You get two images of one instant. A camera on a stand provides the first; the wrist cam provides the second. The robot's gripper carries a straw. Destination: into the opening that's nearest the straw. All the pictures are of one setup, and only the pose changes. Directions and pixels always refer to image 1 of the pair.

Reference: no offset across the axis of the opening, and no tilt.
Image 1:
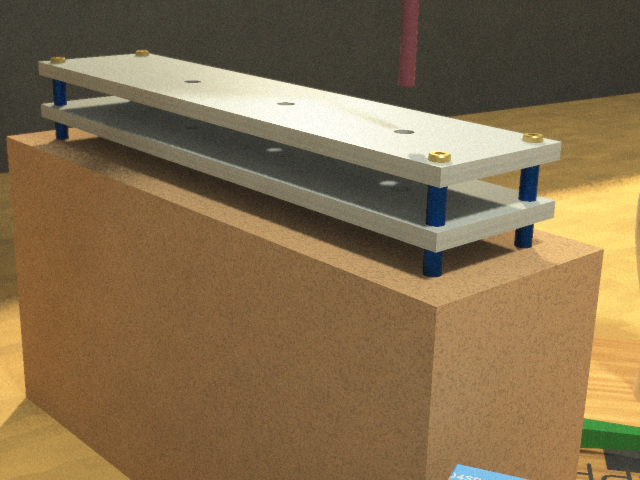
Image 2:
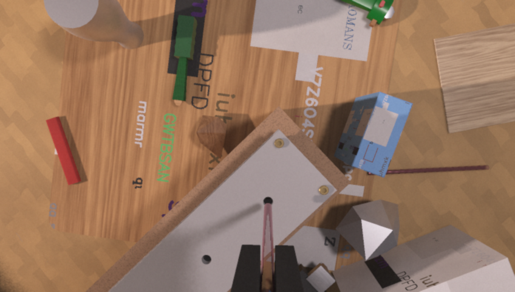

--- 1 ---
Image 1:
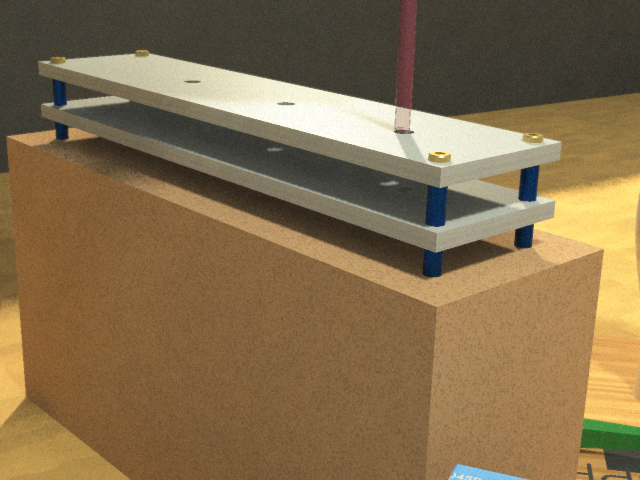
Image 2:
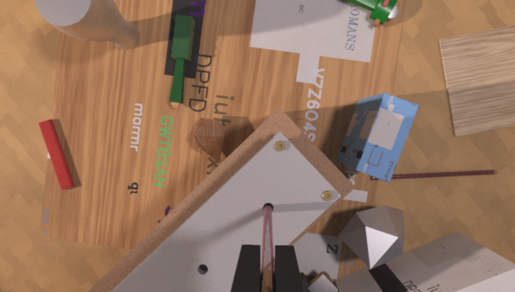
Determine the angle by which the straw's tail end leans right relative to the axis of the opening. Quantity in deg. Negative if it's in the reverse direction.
0
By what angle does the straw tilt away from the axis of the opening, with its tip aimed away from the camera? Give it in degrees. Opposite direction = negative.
0
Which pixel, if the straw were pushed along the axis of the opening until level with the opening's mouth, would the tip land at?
(402, 131)
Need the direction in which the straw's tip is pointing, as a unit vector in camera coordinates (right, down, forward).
[-0.03, 0.95, 0.31]
